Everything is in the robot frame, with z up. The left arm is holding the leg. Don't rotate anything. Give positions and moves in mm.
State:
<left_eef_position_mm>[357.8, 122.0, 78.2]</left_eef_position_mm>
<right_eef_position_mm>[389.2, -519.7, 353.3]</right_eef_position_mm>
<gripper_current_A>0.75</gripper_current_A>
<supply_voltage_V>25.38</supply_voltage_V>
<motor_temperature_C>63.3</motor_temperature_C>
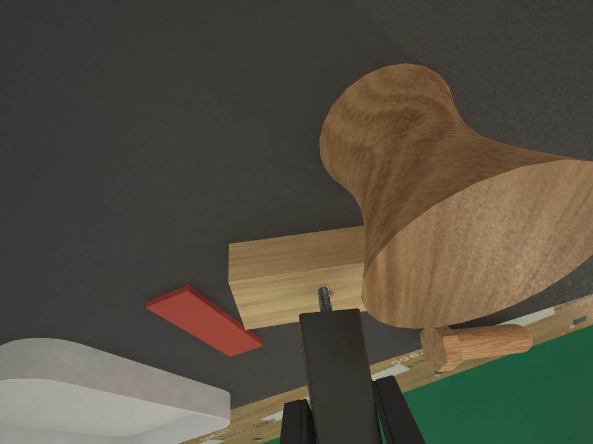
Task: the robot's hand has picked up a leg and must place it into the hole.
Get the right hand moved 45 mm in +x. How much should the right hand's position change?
[45.0, 0.0, 0.0]
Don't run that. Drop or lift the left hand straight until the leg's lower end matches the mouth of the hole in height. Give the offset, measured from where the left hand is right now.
[0.0, 0.0, -0.3]
